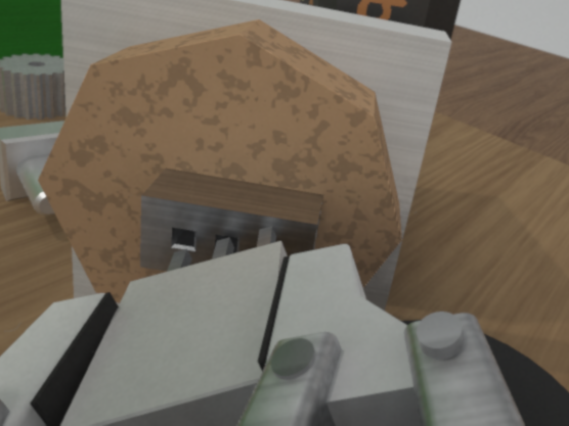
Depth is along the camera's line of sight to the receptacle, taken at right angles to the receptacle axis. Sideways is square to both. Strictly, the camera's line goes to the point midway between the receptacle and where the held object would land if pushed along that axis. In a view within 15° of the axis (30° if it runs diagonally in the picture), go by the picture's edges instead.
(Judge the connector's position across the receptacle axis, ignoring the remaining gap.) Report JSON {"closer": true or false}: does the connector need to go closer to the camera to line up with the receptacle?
{"closer": false}
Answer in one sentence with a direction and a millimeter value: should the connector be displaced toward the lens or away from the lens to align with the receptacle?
It should be displaced 1.4 mm away from the lens.
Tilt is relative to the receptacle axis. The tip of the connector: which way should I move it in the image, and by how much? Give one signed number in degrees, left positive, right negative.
-7°
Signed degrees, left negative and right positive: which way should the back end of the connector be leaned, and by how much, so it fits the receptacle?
-7°
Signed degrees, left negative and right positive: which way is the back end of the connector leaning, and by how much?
+7°
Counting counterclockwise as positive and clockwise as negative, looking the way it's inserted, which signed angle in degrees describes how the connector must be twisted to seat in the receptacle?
-24°
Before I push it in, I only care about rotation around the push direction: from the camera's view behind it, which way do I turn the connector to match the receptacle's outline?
Clockwise
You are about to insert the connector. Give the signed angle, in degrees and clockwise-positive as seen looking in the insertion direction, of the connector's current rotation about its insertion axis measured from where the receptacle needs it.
-24°
